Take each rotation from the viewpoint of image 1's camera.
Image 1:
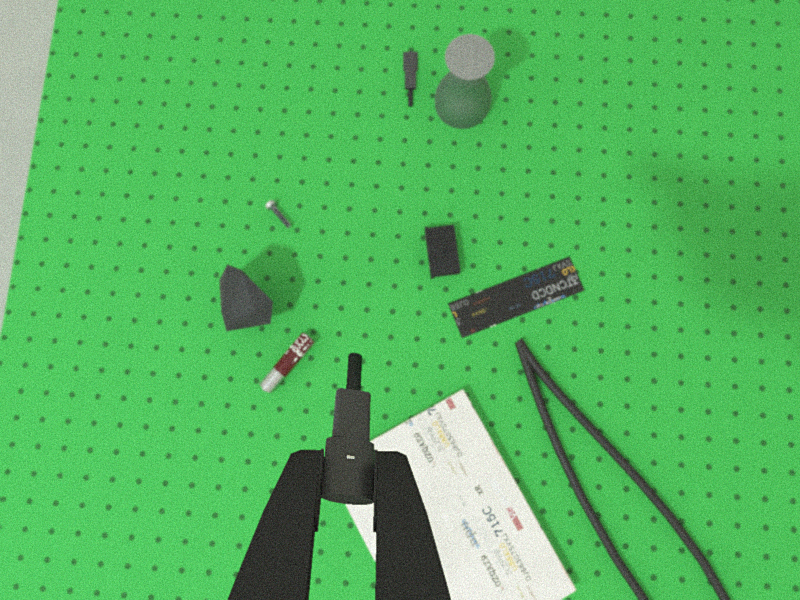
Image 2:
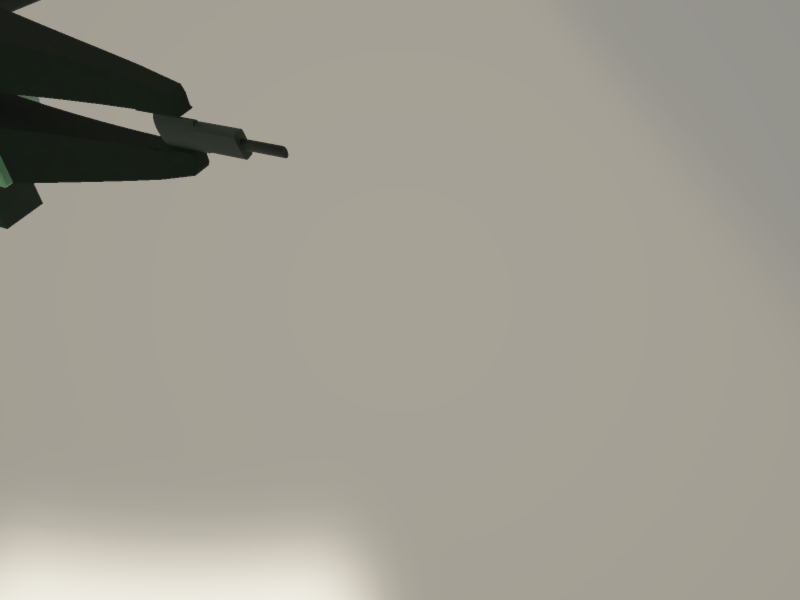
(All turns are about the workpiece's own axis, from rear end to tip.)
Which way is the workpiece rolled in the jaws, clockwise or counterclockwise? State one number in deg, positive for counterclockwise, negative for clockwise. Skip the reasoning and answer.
-10
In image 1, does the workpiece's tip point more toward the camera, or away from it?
away
